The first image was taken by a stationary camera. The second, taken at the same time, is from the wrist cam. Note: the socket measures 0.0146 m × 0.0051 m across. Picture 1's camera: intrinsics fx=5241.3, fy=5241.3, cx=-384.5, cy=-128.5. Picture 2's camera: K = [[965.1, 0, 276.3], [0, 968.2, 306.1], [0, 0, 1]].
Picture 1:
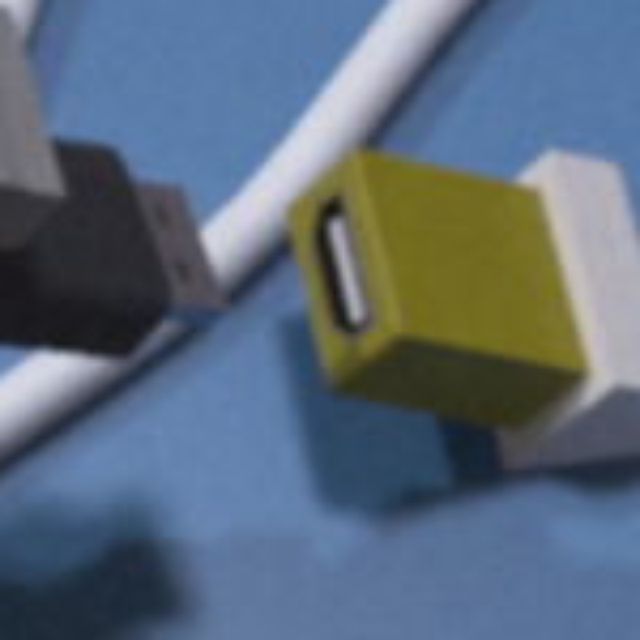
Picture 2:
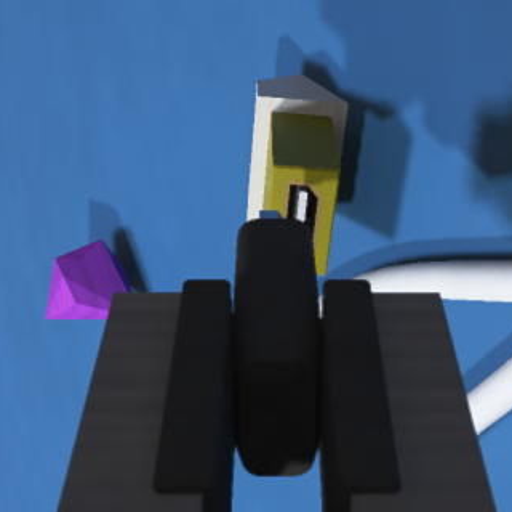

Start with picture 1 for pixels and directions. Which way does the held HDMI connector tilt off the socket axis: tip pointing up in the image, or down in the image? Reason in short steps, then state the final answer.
Tip at (194, 262)
10 mm back along its center line: (109, 251)
If it were straight, that would be at (106, 244)
The difference has a component of 6.6 px down in the image
At about 11.01 px/mm, that's 6.6 / 11.01 = 0.6 mm
Its back end leans asin(0.6 / 10) = 3° that way, so its tip points up in the image
Answer: up

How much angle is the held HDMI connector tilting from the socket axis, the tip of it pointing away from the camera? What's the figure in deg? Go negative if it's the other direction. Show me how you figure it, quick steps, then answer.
If it were straight, the held HDMI connector would be seen about 54° from end-on
It's seen about 51° from end-on
Its back end leans 54 - 51 = 3° towards the camera, so its tip points away from the camera
Answer: 3

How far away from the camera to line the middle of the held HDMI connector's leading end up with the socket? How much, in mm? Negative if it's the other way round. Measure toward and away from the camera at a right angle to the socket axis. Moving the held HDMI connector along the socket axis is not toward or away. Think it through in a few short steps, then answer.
Picture 1: tip at (194, 262), socket at (339, 269)
Picture 2: tip at (274, 253), socket at (300, 223)
Let g be the gap along the axis, d the offset away from picture 1's camera, and s the offset downward in picture 1
s ≈ 2.2 mm
In picture 1 it looks 13.0 mm out along the axis: 0.8 g + 0.6 d = 13.0
In picture 2 it looks -4.3 mm across the axis (right is positive): 0.67 d + 0.74 s = -4.3
Solving: g = 22.9 mm, d = -8.8 mm
Answer: 8.8

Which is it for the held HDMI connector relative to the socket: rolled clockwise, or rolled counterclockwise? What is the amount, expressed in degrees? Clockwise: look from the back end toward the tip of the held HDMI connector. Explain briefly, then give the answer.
Across its tip, its midline runs from (170, 200) to (218, 325)
Matched to the socket, that would run from (174, 197) to (214, 328)
So it's rolled about 5° counterclockwise
Answer: counterclockwise, 5°
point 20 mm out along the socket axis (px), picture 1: (170, 233)
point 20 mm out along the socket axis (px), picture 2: (305, 284)
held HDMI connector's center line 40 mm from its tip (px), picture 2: (277, 404)
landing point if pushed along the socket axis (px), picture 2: (272, 184)
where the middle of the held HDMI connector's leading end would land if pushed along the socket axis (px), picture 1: (390, 303)

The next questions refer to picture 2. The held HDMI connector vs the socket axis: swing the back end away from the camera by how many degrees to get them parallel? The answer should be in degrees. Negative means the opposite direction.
5

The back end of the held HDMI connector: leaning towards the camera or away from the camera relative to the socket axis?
towards

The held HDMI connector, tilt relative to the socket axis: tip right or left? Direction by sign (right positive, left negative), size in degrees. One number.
0

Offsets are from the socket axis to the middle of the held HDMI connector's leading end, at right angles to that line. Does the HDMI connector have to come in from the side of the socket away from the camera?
No

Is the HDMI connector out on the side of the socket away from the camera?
No
